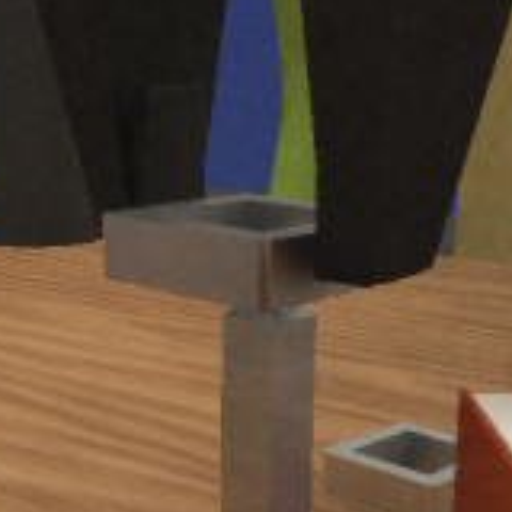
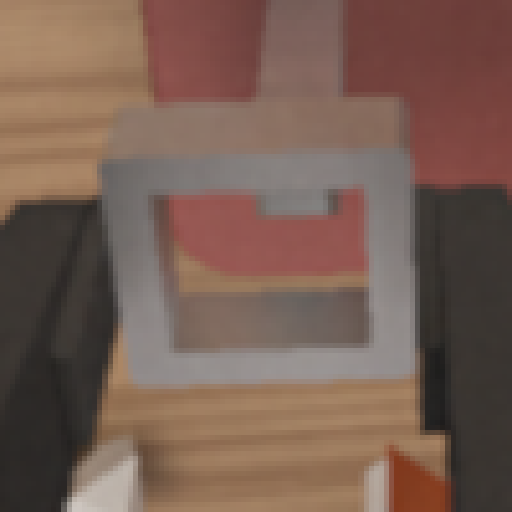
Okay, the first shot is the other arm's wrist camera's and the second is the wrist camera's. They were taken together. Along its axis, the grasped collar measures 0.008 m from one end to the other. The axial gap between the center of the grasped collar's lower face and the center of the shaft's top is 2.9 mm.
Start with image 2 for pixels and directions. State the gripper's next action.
It's lined up and straight, so push it straight on.

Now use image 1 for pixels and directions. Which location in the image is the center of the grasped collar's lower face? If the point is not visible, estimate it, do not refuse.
[253, 279]

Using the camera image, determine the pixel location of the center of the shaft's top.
[269, 305]

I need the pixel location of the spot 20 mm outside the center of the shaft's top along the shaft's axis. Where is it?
[272, 137]

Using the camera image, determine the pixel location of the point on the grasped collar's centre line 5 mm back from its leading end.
[254, 238]

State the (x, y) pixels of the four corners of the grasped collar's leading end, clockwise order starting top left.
[99, 278], [245, 251], [406, 280], [264, 314]

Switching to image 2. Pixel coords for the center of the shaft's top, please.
[294, 190]

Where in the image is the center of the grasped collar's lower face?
[269, 215]

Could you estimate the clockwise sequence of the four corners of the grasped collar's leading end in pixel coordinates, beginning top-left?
[110, 103], [408, 94], [413, 316], [143, 326]

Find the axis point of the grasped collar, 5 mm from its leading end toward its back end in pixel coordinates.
[266, 251]

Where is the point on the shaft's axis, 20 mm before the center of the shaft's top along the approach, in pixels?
[283, 345]

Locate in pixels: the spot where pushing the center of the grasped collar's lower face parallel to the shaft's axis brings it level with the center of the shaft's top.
[271, 195]

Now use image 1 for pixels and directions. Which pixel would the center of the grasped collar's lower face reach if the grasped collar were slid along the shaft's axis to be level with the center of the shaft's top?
[253, 303]
